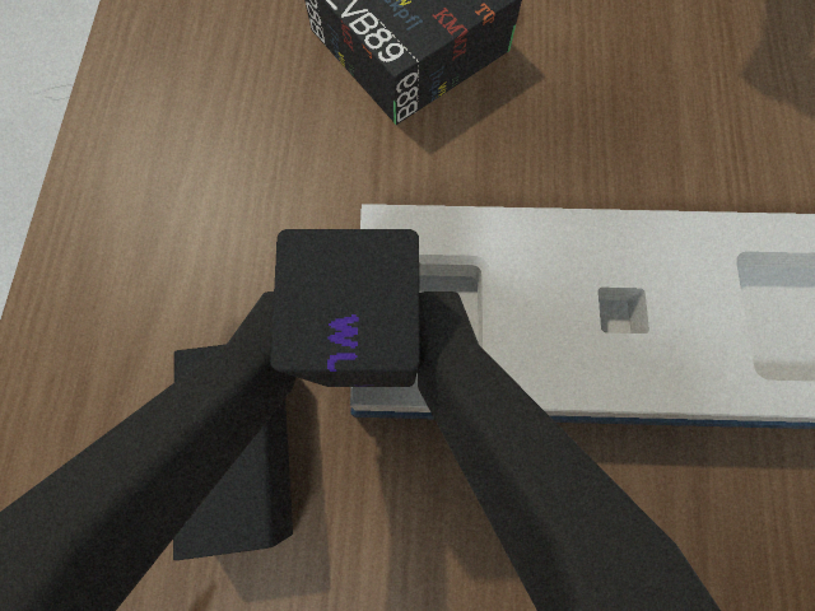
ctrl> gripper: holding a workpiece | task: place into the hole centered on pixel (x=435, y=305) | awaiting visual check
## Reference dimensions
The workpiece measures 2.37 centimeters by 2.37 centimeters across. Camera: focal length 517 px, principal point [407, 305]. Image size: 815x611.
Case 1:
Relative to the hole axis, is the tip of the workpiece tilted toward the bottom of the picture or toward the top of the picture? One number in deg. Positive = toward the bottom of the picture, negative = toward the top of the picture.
-5
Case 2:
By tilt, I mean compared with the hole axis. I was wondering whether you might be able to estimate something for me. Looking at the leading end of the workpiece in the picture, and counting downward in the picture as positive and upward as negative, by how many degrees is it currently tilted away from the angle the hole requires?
-5°
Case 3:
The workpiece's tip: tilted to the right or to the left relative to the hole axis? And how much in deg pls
0°
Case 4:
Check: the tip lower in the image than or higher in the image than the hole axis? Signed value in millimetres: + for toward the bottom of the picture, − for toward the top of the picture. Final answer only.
10.2
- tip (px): [368, 340]
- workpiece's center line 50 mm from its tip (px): [346, 298]
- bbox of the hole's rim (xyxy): [386, 260, 484, 353]
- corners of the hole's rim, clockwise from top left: [390, 260], [482, 262], [484, 353], [386, 351]
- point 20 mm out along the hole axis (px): [440, 280]
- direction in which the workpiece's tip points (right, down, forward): [0.00, 0.20, 0.98]
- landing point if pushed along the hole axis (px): [369, 343]
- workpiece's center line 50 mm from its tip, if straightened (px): [346, 271]
